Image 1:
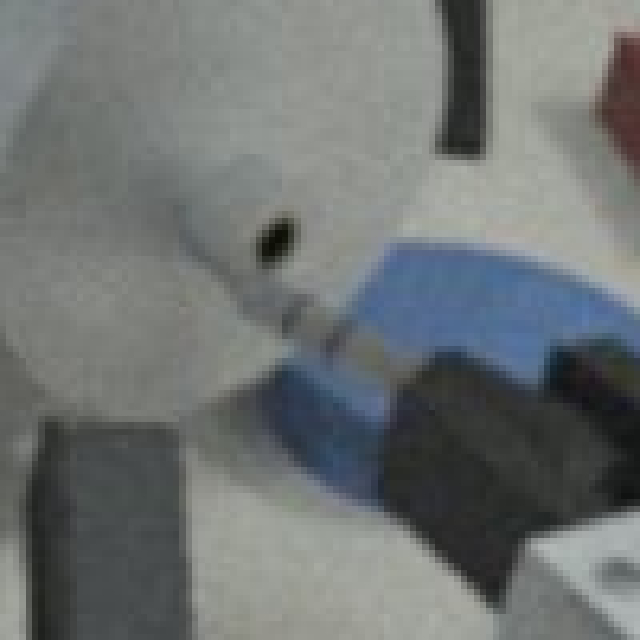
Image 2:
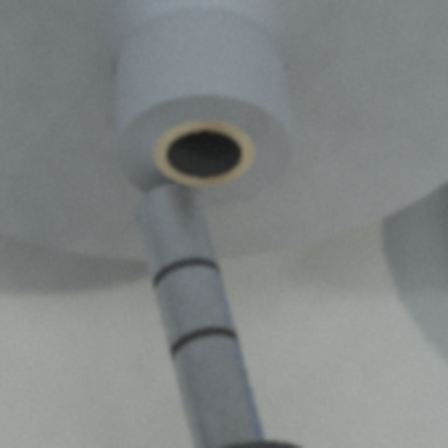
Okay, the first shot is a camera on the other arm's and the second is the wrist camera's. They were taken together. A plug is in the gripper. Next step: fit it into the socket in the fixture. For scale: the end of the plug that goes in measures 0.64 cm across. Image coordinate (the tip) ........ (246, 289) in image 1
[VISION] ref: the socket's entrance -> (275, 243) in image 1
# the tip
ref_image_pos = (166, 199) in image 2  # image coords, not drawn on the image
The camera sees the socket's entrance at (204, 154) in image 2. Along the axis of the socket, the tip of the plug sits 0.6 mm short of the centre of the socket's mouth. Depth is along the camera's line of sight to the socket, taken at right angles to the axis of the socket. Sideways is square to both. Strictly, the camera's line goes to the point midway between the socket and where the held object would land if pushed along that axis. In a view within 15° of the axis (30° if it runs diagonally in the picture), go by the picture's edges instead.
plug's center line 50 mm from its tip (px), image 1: (571, 473)
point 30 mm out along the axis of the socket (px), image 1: (429, 357)
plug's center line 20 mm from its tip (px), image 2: (212, 379)
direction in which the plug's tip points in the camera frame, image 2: [-0.24, -0.91, 0.35]
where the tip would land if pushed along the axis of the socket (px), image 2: (165, 194)
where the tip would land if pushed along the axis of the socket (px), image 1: (243, 287)
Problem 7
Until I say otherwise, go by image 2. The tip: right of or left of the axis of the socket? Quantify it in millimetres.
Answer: left, 3.7 mm
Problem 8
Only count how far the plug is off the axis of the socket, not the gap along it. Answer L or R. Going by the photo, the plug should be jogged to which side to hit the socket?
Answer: R
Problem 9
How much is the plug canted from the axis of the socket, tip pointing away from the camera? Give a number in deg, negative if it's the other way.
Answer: 0.8
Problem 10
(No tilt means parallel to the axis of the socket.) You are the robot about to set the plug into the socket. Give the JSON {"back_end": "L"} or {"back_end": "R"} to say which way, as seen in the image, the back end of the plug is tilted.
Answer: {"back_end": "R"}
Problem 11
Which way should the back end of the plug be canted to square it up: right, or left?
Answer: It should be canted left.
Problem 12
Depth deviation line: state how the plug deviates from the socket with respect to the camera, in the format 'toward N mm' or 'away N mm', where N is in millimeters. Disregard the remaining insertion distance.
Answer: away 5.8 mm
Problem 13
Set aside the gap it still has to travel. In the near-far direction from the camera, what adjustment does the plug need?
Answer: Move it nearer the camera.
